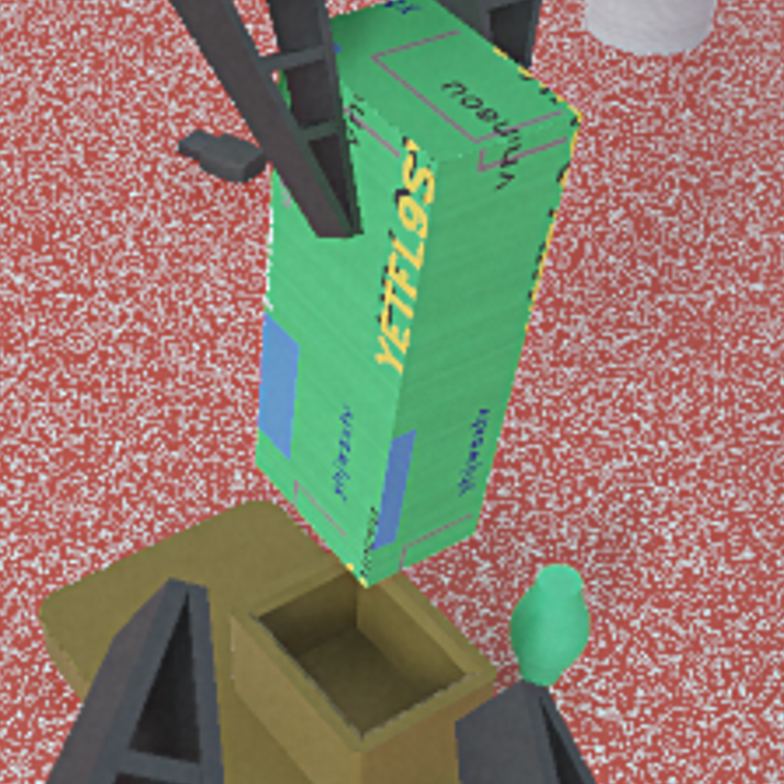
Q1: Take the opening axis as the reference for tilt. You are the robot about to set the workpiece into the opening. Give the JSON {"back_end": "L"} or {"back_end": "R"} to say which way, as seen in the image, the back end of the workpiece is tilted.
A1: {"back_end": "R"}
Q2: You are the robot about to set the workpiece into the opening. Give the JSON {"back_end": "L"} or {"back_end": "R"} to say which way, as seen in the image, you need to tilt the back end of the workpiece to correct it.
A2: {"back_end": "L"}
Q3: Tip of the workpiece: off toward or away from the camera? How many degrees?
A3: Away, 2°
